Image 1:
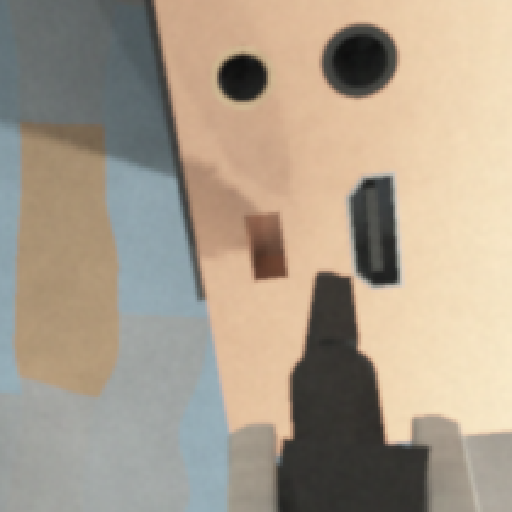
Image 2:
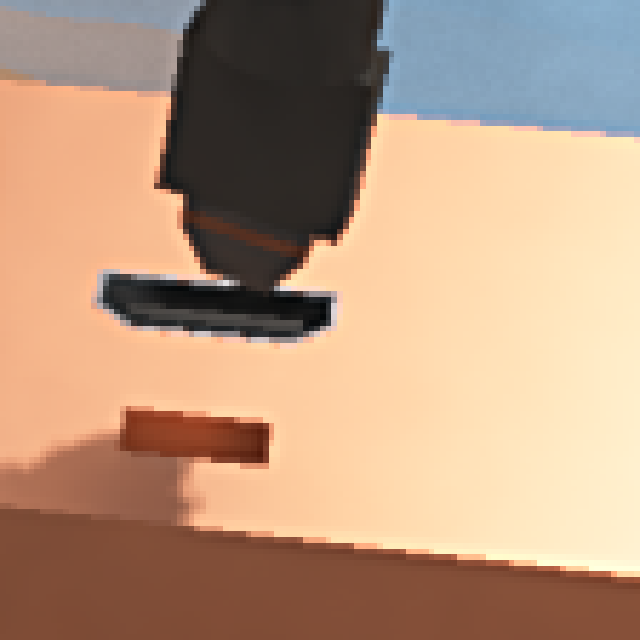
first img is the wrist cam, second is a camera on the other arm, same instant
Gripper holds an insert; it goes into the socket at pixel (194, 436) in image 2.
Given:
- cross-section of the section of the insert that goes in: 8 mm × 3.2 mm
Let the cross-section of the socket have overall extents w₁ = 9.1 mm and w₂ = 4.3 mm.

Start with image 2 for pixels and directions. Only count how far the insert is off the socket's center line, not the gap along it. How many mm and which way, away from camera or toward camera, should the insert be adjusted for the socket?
6 mm toward the camera.

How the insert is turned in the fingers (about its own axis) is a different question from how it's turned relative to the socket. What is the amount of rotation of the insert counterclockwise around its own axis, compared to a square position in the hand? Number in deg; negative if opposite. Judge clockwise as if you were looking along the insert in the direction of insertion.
-8

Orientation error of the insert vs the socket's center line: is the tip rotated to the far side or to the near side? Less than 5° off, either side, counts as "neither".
neither

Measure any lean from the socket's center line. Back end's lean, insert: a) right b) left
a

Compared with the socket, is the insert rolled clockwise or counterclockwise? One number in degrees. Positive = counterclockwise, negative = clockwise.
-13

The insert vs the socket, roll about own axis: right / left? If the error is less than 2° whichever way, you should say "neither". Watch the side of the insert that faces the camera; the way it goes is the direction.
left

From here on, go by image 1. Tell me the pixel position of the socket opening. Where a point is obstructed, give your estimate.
(266, 247)

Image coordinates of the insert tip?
(323, 285)

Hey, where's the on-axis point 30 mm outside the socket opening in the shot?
(270, 387)

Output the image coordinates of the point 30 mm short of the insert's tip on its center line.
(341, 463)

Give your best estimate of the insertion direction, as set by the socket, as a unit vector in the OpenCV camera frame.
[0.04, -0.60, 0.80]

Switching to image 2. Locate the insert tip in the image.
(240, 277)

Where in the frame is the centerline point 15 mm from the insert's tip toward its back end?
(281, 73)

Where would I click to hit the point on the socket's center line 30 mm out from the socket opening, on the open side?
(219, 16)

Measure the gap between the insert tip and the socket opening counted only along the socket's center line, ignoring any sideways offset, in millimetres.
8 mm

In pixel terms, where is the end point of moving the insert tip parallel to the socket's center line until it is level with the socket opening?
(233, 375)

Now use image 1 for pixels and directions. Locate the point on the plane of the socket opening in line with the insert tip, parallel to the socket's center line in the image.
(320, 253)

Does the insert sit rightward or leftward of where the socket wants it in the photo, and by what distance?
Rightward, 6 mm

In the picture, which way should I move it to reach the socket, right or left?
left

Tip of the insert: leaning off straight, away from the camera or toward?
Toward
